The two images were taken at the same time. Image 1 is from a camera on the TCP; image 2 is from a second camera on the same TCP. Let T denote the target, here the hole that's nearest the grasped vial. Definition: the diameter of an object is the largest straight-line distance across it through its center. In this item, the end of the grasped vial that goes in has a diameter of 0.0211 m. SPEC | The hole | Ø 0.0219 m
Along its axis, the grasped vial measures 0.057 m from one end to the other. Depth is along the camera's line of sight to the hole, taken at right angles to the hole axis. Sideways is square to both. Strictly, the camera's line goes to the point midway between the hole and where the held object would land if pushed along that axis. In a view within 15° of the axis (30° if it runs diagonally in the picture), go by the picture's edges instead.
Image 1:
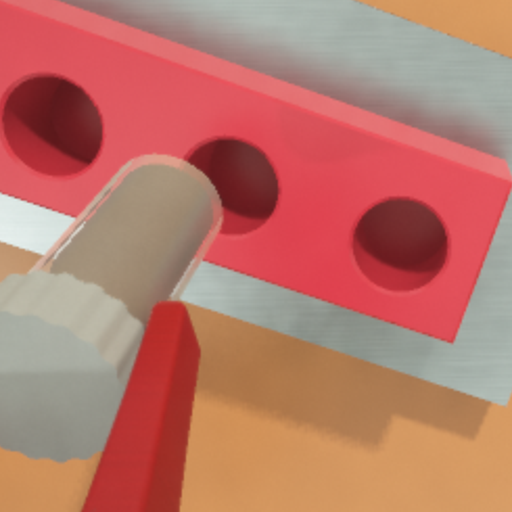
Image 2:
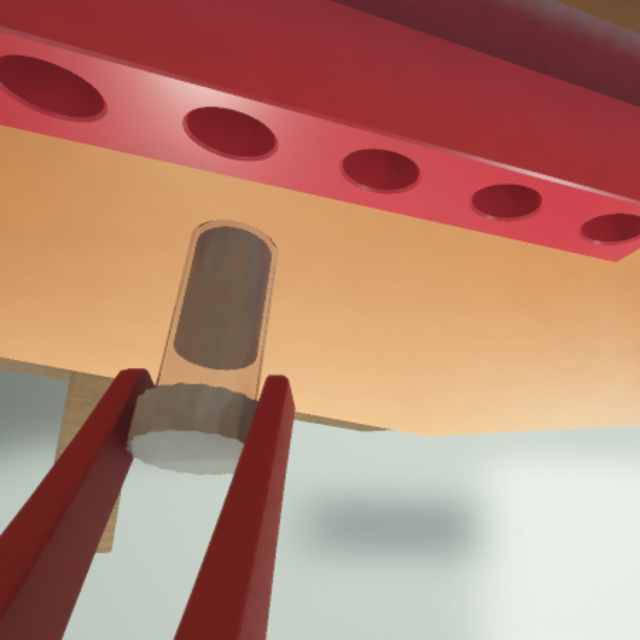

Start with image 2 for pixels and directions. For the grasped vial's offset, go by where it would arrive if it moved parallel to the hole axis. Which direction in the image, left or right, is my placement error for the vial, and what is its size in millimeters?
Right, 4.5 mm

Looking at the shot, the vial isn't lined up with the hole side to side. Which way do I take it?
Left

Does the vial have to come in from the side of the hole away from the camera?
Yes

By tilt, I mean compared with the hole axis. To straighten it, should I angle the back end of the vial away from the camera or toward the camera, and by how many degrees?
Away from the camera, 16 degrees

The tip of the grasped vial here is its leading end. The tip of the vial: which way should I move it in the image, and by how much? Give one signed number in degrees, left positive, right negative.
3°

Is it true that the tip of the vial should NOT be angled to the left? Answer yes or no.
no

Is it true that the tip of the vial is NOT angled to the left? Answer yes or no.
yes
